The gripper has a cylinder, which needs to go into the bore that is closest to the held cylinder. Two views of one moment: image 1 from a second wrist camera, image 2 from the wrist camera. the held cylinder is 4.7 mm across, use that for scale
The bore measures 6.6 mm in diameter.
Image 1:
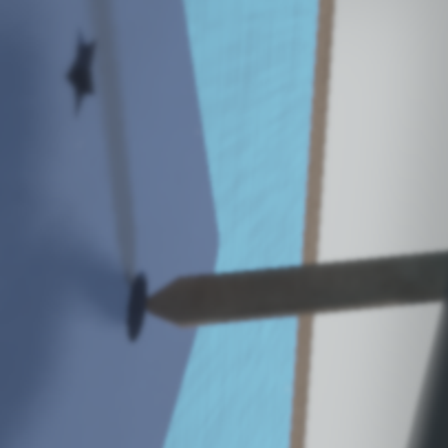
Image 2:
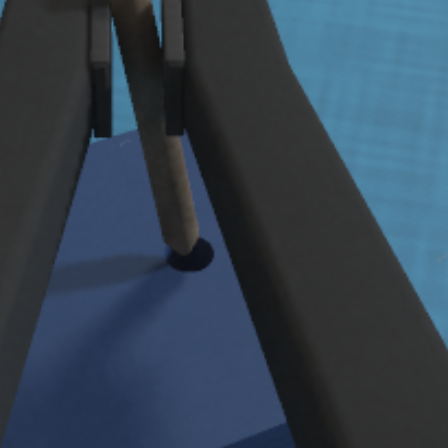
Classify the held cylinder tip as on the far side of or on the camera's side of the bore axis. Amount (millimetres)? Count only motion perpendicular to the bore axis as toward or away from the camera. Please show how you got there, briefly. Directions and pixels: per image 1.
Image 1: leading end at (149, 305), bore at (137, 306)
Image 2: leading end at (184, 251), bore at (189, 253)
Let g be the gap along the axis, d the offset away from image 1's camera, and s the offset downward in image 1
s ≈ -0.2 mm
In image 1 it looks 1.0 mm out along the axis: 0.96 g + 0.26 d = 1.0
In image 2 it looks -0.6 mm across the axis (right is positive): 0.48 d + 0.88 s = -0.6
Solving: g = 1.3 mm, d = -0.9 mm
Final answer: camera's side, 0.9 mm

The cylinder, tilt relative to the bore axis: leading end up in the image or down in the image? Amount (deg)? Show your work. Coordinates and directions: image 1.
Leading end at (149, 305)
20 mm back along its center line: (370, 283)
If it were straight, that would be at (370, 323)
The difference has a component of 39.8 px up in the image
At about 11.14 px/mm, that's 39.8 / 11.14 = 3.6 mm
Its tail end leans asin(3.6 / 20) = 10° that way, so its leading end points down in the image
Final answer: down, 10°

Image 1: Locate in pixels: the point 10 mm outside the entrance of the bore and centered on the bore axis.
(247, 315)

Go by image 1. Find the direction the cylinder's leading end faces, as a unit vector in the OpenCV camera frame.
[-0.99, 0.09, -0.04]

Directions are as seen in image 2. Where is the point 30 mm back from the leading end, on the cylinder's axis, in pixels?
(143, 62)

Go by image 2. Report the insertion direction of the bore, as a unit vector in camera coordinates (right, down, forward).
[0.00, 0.71, 0.70]

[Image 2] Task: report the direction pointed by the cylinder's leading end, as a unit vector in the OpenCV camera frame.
[0.16, 0.76, 0.64]

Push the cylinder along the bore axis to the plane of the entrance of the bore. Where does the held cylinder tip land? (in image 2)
(184, 257)

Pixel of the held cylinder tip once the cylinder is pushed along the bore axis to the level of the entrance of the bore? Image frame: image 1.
(135, 304)

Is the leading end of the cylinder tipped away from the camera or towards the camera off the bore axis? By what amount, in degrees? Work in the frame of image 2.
towards, 4°

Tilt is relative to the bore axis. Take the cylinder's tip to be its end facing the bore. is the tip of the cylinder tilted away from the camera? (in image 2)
no
